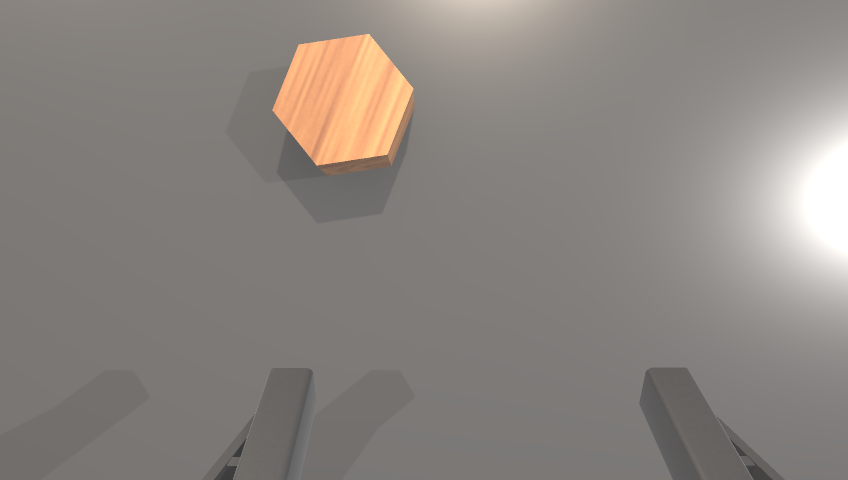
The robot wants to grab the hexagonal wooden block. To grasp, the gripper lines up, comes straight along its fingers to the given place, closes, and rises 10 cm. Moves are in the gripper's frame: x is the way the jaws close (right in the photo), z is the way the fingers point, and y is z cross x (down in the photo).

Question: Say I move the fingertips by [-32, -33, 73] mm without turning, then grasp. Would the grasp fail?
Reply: No.

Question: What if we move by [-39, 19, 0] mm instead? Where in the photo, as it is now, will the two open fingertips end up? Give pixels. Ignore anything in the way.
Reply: [127, 462] and [430, 462]

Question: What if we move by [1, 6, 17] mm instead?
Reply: [335, 356] and [617, 356]
